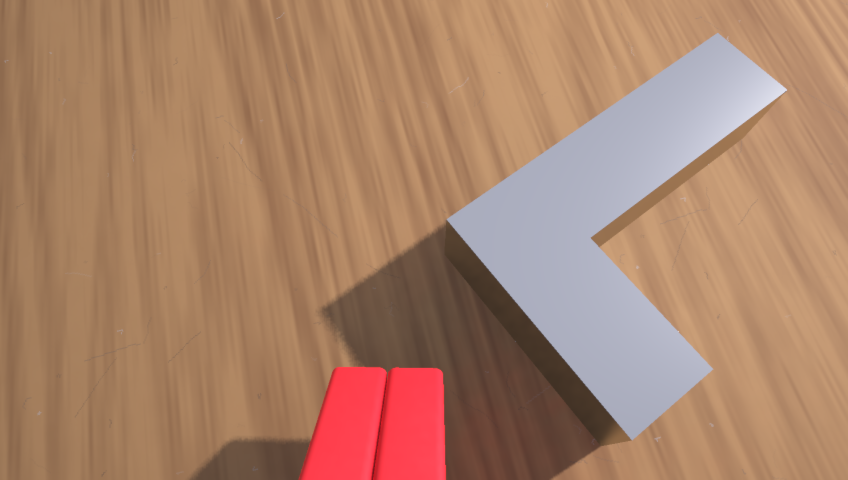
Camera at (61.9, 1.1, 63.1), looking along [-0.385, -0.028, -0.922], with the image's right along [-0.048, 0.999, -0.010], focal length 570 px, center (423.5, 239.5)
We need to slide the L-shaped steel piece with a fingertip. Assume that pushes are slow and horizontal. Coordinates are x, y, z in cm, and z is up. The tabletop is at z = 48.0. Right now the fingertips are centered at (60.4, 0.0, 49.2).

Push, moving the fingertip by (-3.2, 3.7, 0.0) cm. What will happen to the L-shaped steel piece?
It slides along with almost no turn.
